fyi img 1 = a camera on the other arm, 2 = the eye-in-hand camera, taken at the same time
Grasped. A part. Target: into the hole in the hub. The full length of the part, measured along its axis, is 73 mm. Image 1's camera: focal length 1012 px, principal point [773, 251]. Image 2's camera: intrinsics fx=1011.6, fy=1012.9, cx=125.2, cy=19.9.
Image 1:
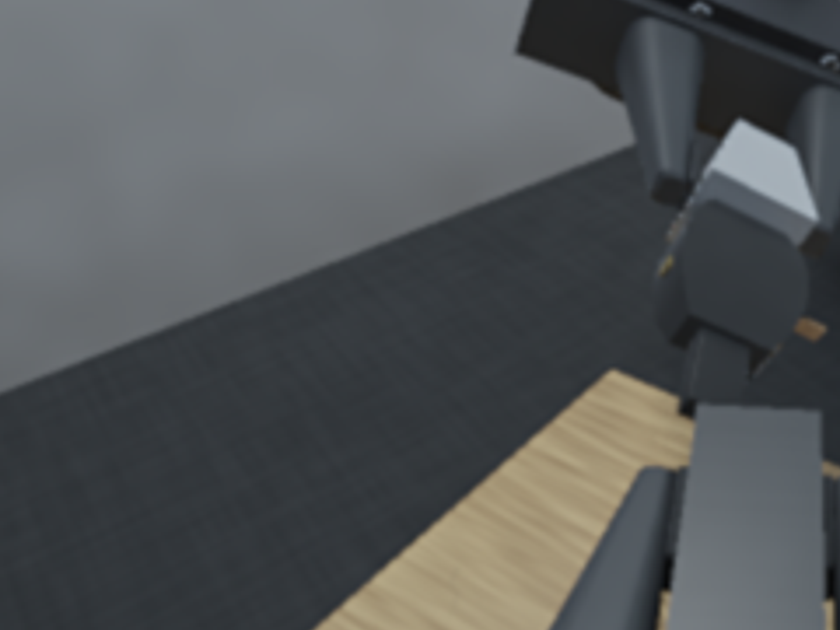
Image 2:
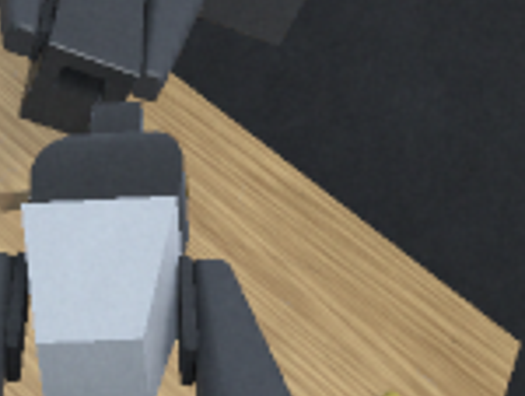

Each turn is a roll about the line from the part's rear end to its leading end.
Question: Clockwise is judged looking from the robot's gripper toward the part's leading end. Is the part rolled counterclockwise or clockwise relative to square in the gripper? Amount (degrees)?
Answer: Counterclockwise, 7°

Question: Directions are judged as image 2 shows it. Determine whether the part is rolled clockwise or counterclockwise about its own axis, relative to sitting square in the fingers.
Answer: Counterclockwise

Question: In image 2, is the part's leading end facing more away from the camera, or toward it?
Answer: Away
